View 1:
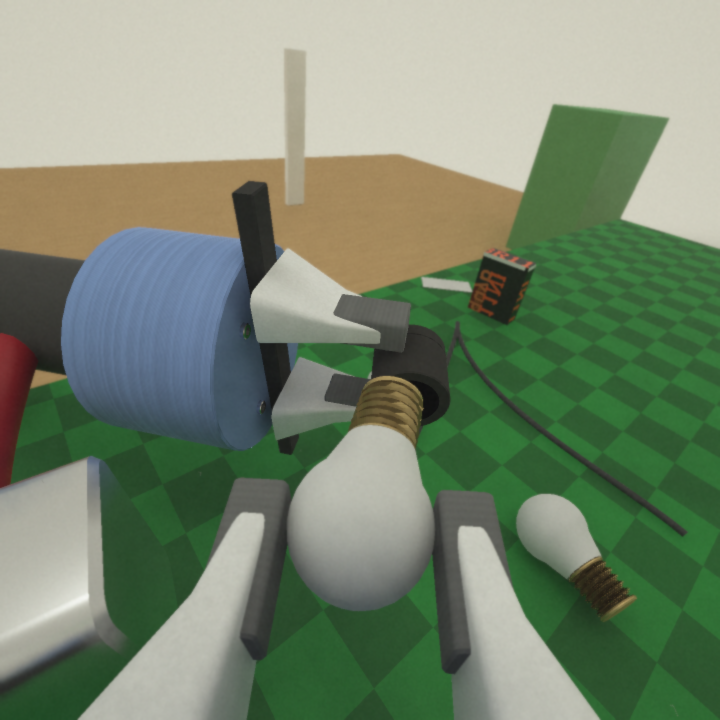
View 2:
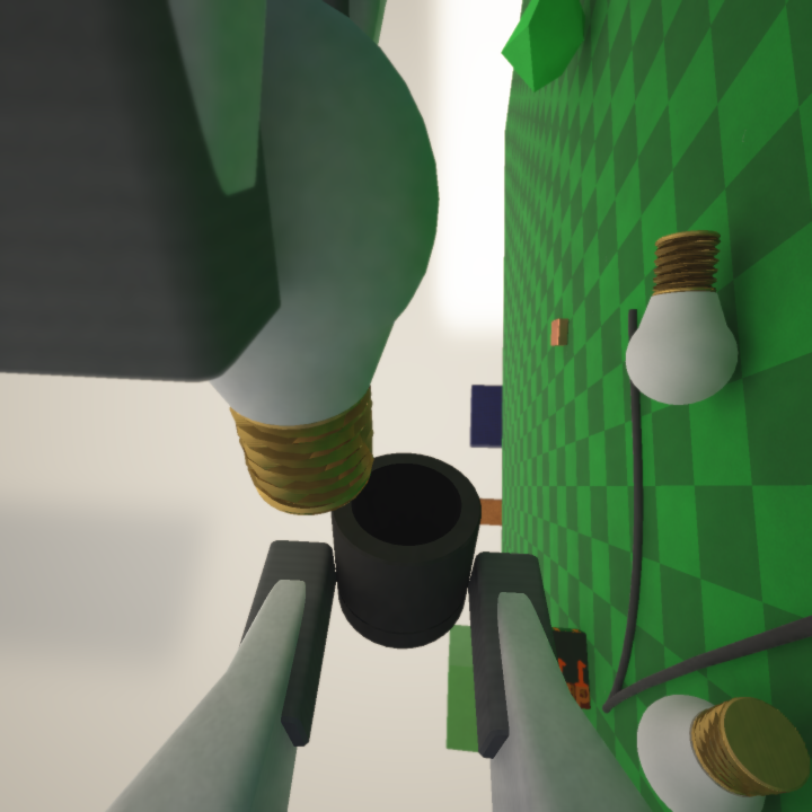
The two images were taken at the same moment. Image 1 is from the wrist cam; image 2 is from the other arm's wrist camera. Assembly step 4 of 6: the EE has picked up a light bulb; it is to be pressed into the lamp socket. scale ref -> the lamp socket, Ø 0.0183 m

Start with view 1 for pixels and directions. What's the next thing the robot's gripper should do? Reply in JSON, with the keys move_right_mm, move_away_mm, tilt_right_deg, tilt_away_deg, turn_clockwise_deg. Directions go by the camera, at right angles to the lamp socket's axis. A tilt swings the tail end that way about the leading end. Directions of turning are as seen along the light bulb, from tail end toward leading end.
{"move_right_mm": 4.8, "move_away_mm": 13.6, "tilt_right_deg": 8, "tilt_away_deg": 0, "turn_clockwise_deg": 0}
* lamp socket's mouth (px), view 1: [409, 401]
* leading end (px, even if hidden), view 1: [392, 397]
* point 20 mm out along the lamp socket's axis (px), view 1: [408, 456]
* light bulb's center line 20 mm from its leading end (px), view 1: [376, 460]
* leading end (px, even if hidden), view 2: [314, 467]
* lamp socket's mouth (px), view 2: [406, 500]
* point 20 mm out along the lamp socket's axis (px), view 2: [411, 400]
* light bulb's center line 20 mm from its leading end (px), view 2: [295, 351]
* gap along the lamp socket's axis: 11.6 mm
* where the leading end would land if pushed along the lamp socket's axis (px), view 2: [320, 523]
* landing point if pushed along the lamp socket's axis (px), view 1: [393, 368]
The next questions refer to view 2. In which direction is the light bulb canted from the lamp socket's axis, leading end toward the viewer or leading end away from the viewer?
away
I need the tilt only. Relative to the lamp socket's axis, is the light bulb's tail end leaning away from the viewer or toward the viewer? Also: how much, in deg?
8.1 degrees toward
